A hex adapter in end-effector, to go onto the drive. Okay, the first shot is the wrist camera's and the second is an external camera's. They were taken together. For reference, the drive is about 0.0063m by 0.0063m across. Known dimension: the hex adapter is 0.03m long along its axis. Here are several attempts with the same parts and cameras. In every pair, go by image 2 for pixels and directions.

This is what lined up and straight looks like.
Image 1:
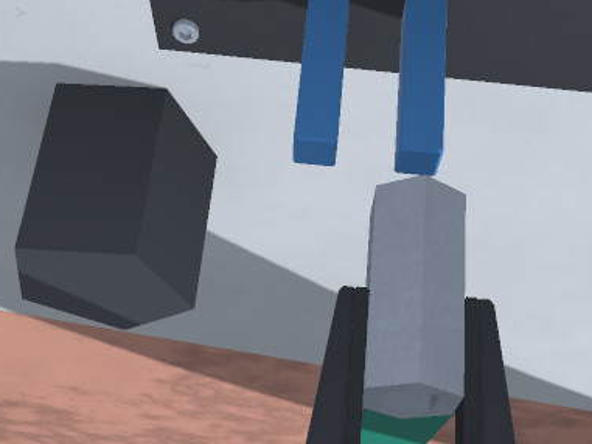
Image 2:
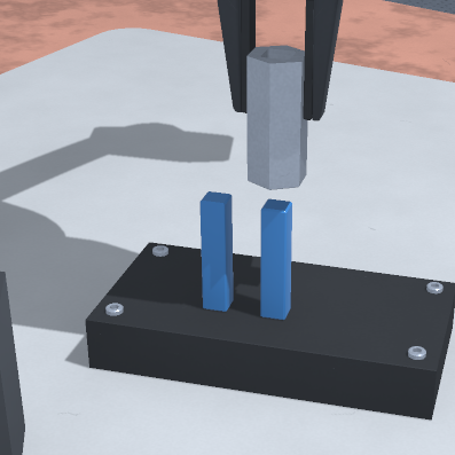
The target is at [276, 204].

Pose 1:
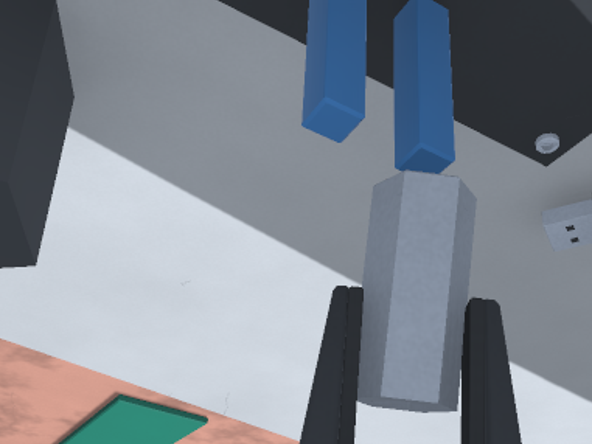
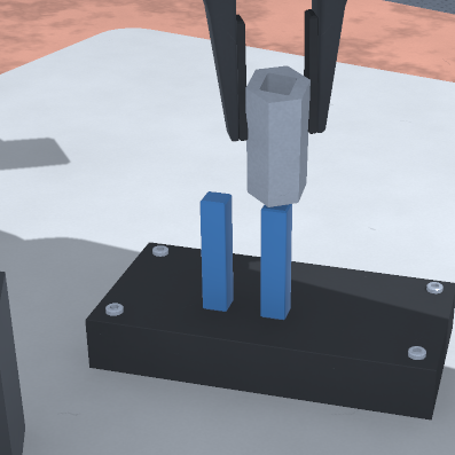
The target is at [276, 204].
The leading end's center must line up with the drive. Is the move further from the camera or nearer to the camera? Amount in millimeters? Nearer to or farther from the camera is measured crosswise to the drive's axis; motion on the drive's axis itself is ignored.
Further, 0.1 mm
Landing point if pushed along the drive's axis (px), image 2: [276, 204]

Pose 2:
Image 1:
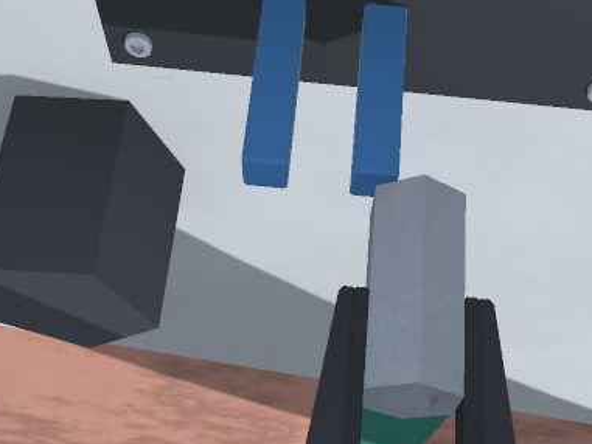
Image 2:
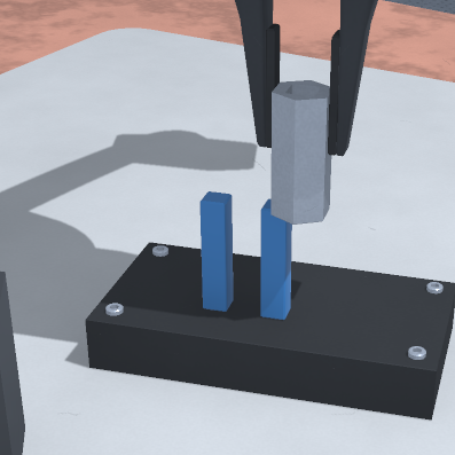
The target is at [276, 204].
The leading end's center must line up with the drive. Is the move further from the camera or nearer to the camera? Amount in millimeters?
Further, 4.4 mm
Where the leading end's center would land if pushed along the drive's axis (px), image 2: [300, 213]

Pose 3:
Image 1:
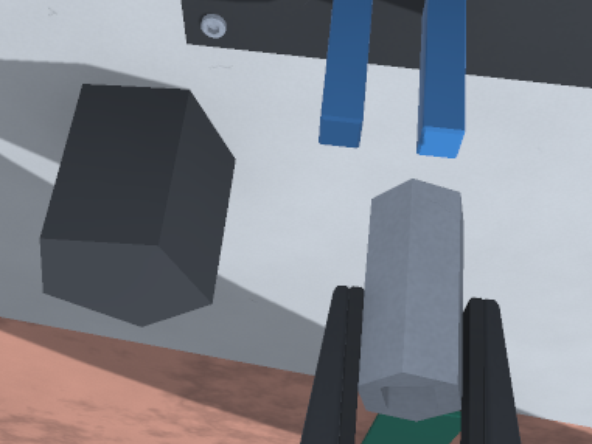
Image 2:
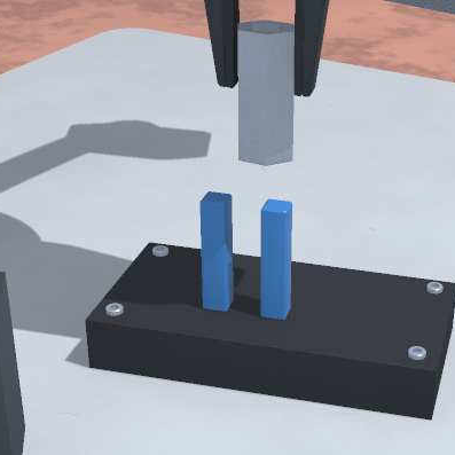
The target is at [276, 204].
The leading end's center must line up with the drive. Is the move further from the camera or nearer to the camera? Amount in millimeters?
Nearer, 0.6 mm
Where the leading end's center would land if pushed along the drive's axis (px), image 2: [265, 203]

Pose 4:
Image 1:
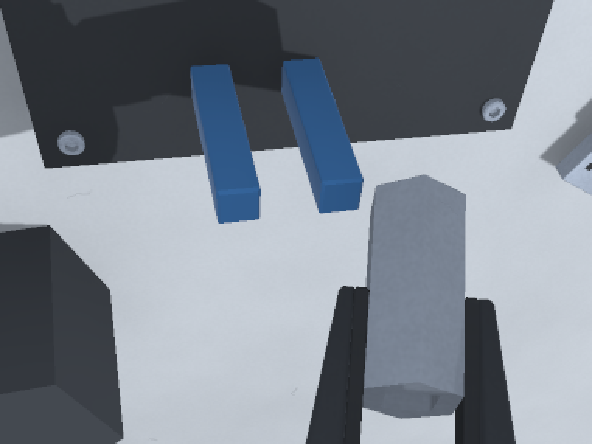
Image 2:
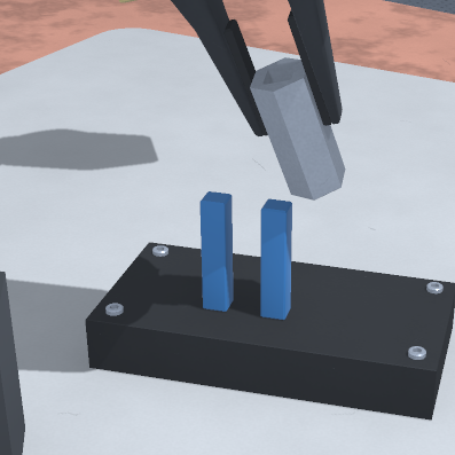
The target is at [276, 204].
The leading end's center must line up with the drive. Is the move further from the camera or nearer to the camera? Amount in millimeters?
Nearer, 0.7 mm
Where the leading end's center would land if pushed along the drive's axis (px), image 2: [318, 204]

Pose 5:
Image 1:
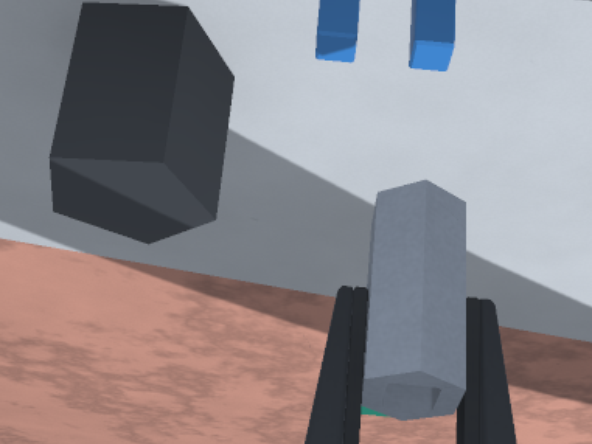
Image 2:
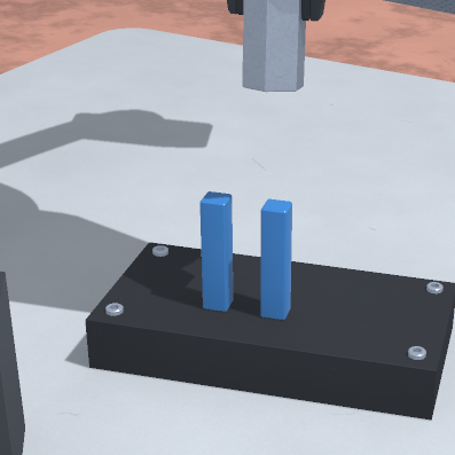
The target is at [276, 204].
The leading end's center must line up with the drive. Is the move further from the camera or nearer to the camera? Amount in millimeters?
Nearer, 1.7 mm
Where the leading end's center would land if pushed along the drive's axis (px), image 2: [272, 201]
